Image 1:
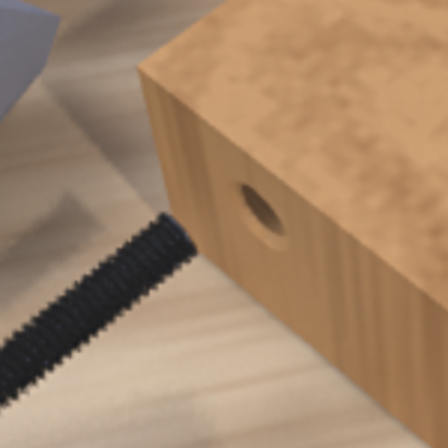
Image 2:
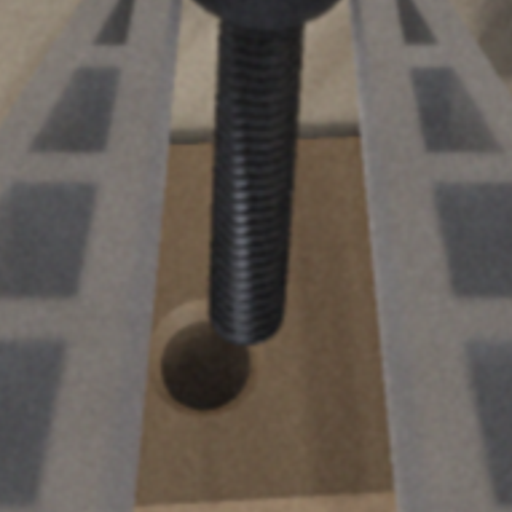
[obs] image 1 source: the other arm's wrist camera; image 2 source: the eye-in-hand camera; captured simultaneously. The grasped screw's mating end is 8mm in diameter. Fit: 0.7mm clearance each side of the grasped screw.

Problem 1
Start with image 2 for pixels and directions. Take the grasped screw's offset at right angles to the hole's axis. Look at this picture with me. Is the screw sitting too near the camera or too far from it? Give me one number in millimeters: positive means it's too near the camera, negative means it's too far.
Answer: +2 mm
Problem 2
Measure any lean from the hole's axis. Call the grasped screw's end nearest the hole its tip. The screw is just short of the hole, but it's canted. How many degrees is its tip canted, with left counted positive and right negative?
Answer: +3°
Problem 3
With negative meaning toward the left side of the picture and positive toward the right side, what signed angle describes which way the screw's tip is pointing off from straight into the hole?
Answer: -3°
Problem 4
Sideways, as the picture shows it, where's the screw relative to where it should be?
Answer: Too far right
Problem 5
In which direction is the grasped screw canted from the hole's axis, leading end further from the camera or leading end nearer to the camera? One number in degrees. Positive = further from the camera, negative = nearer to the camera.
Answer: -4
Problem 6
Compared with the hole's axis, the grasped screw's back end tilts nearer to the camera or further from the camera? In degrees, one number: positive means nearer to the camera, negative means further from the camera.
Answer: -4
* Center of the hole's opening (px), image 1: (257, 215)
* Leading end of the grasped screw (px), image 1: (180, 233)
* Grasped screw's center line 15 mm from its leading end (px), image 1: (93, 303)
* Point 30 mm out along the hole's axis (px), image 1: (89, 353)
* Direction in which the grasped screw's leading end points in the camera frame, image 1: [0.72, -0.60, 0.35]
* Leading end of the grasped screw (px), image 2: (246, 311)
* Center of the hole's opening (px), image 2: (205, 355)
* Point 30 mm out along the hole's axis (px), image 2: (199, 158)
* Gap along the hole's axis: 10 mm
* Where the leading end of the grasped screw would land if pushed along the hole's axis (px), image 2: (247, 374)
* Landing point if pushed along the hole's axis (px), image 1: (235, 189)
